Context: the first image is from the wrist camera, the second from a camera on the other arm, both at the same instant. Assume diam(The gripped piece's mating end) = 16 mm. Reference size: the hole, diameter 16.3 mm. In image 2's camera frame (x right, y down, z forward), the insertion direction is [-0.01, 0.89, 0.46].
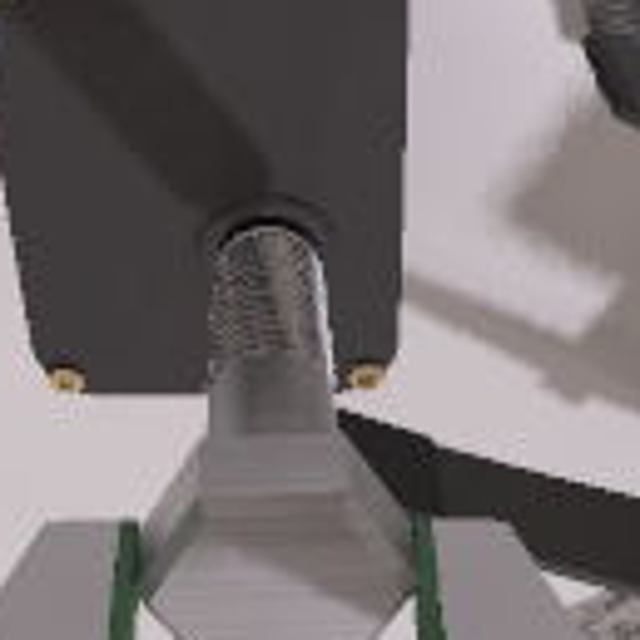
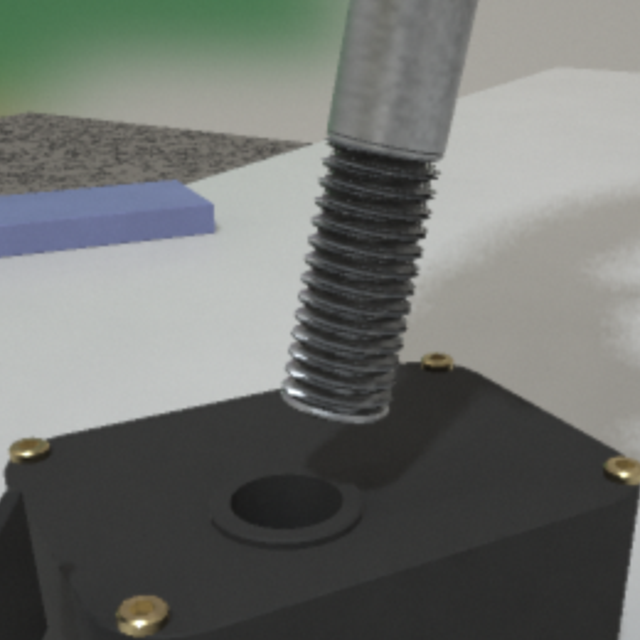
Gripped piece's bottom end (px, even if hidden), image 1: (268, 271)
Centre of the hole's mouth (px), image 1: (267, 256)
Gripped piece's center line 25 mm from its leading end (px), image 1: (270, 358)
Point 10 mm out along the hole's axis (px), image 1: (267, 296)
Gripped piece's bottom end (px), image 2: (334, 404)
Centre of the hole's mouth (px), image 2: (286, 500)
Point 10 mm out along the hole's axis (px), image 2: (284, 437)
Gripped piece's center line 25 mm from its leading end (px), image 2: (368, 229)
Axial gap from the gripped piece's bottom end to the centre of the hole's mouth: 13.5 mm
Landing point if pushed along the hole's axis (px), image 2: (334, 489)
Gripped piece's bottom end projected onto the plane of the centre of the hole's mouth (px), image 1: (268, 217)

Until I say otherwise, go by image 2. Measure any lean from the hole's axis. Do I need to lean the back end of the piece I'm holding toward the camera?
Yes.

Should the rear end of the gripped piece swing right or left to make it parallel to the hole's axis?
Left

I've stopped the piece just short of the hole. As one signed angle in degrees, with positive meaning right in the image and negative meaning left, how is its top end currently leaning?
11°

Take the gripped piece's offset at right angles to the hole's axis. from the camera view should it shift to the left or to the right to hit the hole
to the left

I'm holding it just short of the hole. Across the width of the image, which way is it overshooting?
To the right.

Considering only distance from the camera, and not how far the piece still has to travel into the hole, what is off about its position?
It is too far from the camera

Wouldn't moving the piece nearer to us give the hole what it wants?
Yes
